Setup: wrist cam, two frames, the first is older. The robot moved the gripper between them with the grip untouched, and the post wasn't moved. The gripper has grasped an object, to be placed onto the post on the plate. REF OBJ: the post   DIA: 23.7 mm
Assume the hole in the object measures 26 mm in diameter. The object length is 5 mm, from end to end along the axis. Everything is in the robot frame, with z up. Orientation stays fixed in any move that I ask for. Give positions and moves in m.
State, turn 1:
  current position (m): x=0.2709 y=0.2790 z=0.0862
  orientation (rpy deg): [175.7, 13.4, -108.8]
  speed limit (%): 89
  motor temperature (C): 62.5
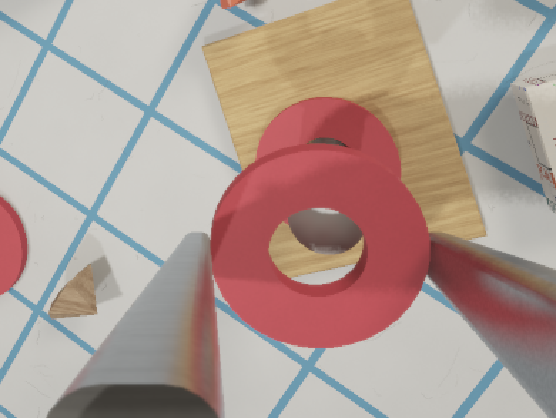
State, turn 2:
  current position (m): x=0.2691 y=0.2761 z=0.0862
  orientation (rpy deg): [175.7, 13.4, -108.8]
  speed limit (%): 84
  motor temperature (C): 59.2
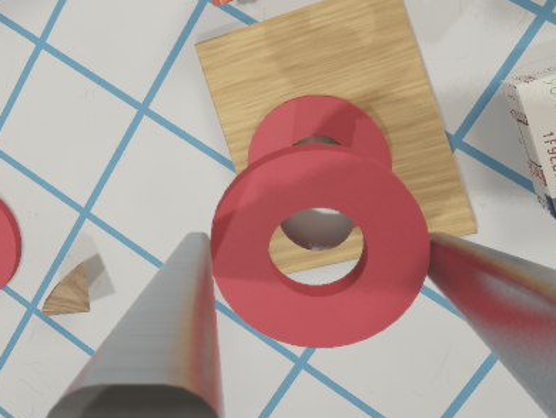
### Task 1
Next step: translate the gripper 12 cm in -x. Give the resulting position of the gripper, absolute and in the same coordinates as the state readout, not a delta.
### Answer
x=0.1491 y=0.2761 z=0.0862
